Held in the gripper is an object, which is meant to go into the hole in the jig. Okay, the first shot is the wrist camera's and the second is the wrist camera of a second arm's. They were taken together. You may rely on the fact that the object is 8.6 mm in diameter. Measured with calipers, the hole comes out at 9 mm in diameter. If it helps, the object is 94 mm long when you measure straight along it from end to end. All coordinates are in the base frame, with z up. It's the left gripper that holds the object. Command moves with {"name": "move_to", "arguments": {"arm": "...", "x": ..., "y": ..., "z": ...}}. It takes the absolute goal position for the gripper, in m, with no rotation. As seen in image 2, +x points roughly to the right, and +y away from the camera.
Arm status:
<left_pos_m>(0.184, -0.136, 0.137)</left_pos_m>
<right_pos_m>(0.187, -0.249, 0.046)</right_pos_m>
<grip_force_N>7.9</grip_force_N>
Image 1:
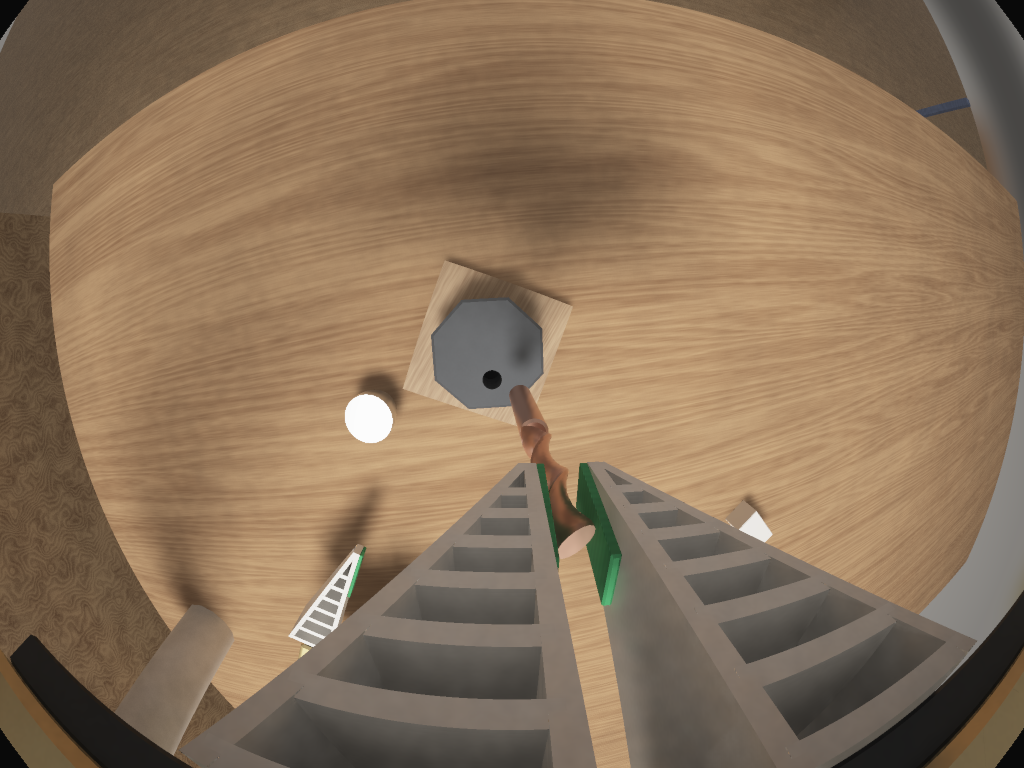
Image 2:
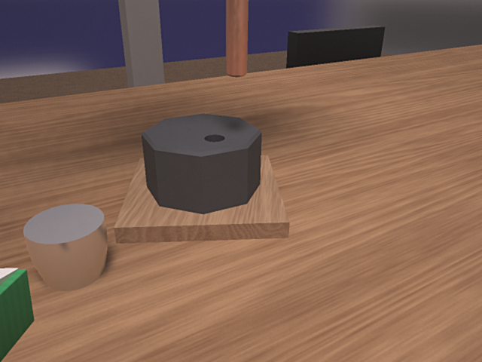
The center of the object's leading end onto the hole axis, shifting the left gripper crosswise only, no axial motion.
{"name": "move_to", "arguments": {"arm": "left", "x": 0.174, "y": -0.139, "z": 0.137}}

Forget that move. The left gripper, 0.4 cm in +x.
{"name": "move_to", "arguments": {"arm": "left", "x": 0.188, "y": -0.136, "z": 0.137}}
